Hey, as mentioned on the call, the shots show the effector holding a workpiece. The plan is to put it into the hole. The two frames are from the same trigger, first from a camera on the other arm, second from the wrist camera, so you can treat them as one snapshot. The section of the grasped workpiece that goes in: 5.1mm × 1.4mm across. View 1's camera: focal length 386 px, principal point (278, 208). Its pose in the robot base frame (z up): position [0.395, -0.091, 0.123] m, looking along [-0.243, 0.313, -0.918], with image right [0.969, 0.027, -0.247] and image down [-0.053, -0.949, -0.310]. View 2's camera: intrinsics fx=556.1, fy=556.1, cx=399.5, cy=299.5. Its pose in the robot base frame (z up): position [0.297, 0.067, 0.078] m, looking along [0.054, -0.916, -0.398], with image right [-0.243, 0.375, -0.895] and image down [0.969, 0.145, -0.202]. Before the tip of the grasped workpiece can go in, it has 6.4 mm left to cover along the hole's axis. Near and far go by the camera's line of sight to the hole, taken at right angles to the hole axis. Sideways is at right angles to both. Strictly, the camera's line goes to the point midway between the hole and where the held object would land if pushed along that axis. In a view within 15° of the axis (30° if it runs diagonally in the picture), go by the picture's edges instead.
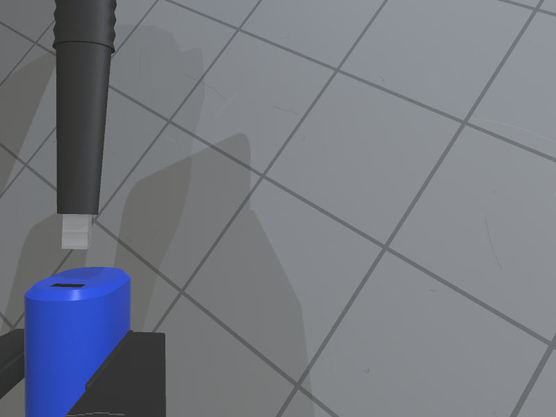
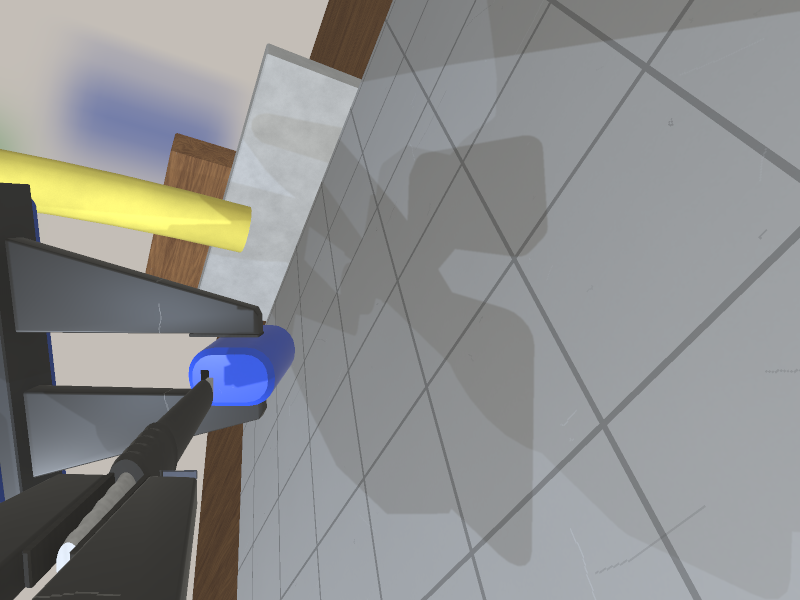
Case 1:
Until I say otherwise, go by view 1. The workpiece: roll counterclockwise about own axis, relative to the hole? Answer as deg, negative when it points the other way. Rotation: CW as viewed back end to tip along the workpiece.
-3
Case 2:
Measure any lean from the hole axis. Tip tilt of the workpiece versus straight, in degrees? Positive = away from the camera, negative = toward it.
-5°
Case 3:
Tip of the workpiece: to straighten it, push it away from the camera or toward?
Away
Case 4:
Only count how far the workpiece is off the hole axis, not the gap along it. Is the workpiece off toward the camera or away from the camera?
away from the camera
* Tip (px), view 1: (76, 248)
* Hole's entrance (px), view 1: (68, 285)
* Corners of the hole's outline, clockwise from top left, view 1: (49, 286), (55, 283), (86, 284), (80, 287)
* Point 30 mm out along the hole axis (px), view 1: (68, 125)
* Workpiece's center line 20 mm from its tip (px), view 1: (80, 148)
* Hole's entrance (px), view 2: (205, 380)
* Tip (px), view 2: (210, 387)
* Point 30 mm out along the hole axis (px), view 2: (156, 424)
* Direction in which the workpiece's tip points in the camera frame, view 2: [-0.10, -0.15, 0.98]
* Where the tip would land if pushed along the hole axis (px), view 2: (218, 379)
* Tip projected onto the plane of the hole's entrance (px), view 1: (76, 280)
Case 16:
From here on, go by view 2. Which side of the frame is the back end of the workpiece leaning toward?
Right
